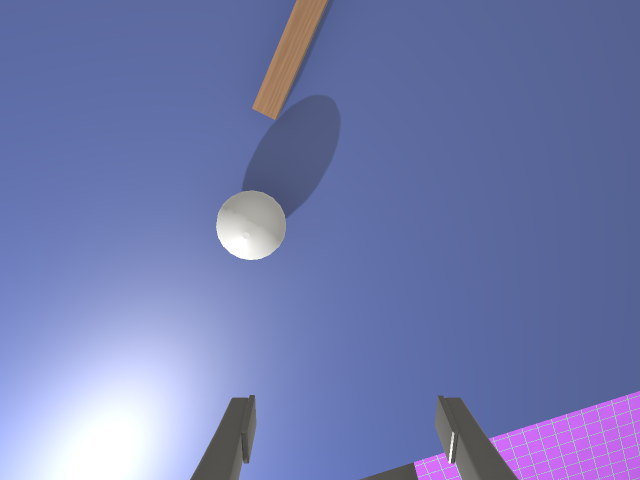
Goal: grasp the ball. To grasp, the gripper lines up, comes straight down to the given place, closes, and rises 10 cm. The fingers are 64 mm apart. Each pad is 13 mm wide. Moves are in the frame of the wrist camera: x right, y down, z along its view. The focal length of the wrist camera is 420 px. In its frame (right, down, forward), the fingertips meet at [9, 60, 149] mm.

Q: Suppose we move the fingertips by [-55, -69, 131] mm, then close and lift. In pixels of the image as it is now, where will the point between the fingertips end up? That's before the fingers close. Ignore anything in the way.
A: [252, 226]

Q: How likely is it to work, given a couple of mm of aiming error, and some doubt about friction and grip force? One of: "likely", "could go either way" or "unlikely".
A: likely
